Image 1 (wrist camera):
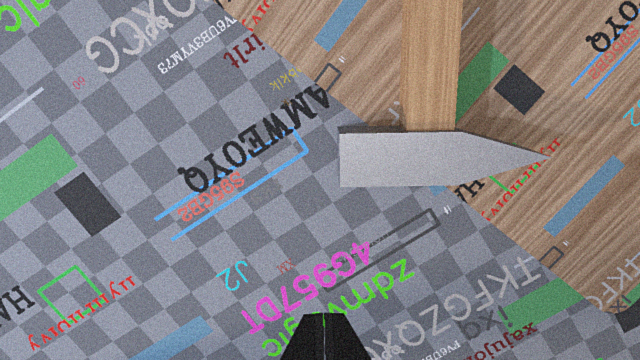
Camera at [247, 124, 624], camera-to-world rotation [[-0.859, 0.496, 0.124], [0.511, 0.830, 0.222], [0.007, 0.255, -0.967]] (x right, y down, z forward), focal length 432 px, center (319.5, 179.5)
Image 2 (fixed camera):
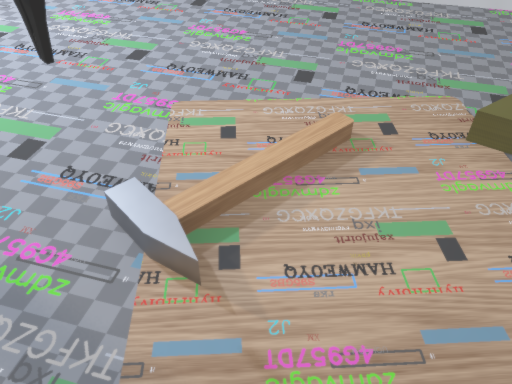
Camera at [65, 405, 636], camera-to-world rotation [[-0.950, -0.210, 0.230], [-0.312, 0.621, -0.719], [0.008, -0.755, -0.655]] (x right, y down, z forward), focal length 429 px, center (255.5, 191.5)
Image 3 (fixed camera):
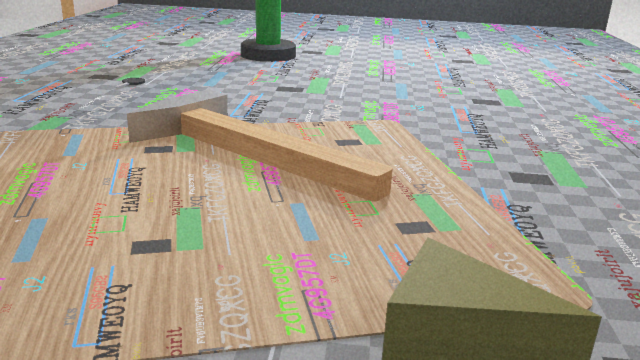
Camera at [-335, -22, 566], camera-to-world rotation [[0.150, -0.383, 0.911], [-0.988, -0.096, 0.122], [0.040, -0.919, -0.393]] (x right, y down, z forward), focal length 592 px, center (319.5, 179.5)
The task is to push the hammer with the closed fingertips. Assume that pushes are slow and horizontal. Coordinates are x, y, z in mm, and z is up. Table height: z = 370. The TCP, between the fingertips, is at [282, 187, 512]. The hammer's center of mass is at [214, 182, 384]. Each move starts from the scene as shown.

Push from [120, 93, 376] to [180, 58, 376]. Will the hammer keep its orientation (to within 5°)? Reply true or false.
false

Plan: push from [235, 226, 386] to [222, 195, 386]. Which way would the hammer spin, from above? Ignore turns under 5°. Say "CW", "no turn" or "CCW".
no turn

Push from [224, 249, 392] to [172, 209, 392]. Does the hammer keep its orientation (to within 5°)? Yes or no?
No

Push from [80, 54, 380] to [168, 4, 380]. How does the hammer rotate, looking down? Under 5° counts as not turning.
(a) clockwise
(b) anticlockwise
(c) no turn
b

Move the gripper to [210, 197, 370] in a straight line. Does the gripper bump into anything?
Yes
